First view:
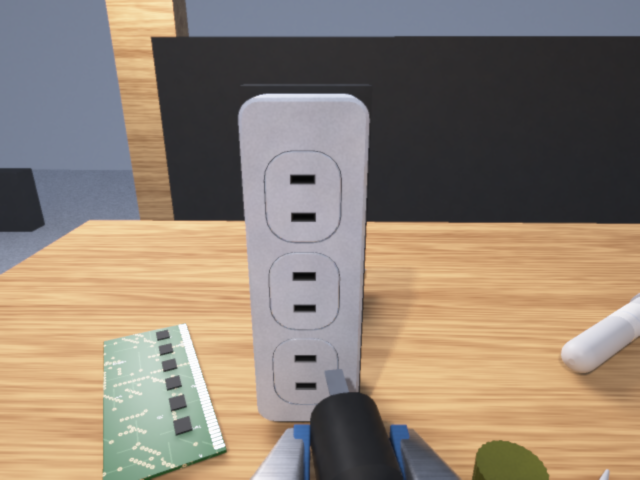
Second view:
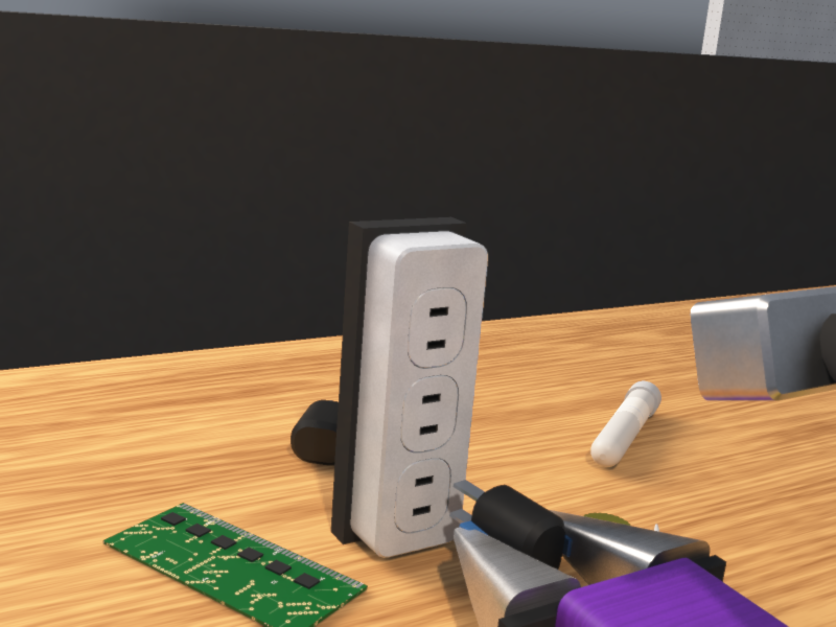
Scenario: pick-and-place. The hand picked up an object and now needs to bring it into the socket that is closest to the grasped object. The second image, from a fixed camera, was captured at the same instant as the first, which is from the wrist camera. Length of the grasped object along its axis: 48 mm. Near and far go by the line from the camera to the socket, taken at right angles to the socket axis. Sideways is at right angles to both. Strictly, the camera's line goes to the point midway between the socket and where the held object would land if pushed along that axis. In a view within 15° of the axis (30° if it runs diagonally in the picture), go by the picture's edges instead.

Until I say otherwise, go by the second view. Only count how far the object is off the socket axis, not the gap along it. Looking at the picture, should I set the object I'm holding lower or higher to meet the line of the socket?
lower

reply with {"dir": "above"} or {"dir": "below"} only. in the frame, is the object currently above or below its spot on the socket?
{"dir": "above"}

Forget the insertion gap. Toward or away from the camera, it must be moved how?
Toward the camera

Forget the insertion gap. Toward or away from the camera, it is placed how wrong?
Too far away from the camera

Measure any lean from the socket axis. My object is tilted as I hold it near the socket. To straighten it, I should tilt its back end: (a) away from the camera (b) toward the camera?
b

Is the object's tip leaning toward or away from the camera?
It's leaning toward the camera.

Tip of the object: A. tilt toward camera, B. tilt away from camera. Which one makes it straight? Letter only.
B
